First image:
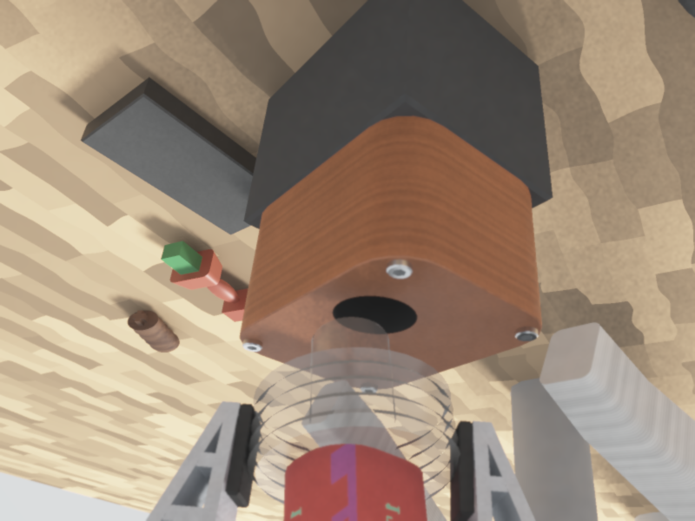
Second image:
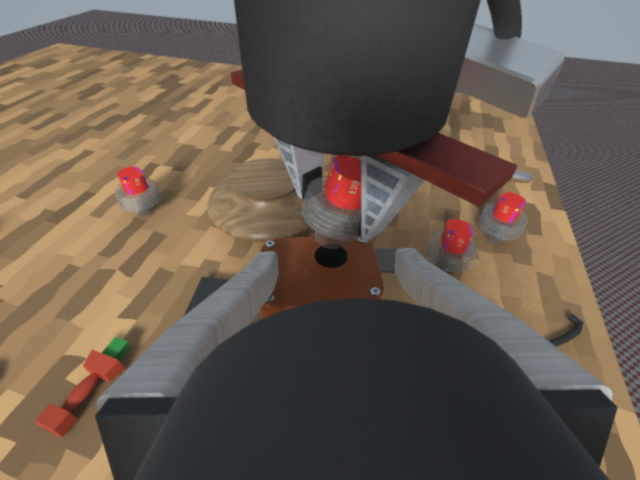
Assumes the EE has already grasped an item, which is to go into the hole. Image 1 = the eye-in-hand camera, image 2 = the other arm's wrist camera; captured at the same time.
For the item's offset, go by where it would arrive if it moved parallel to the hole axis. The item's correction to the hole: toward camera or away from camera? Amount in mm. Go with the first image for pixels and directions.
Away from camera, 2.4 mm.
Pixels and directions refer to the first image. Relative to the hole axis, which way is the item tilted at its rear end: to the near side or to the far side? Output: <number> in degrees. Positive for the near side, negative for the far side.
13
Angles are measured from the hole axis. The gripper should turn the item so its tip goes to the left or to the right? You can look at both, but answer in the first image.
So the tip goes to the right.
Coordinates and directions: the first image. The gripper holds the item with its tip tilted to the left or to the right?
The tip is tilted to the left.
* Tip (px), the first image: [350, 340]
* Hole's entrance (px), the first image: [374, 316]
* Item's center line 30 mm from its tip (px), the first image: [354, 482]
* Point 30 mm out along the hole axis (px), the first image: [365, 459]
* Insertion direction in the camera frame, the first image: [0.08, -0.85, 0.52]
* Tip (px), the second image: [328, 239]
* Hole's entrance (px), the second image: [331, 255]
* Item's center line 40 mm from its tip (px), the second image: [351, 174]
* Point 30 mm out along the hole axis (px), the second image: [333, 212]
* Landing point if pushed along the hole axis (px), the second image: [328, 248]
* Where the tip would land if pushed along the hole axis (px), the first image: [352, 309]
